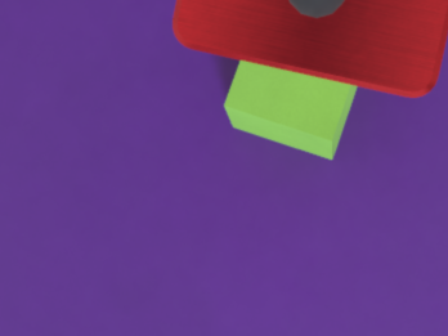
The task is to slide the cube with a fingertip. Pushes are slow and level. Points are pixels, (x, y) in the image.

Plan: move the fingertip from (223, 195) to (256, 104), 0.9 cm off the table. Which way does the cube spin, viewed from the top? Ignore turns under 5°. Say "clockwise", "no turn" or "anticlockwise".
clockwise
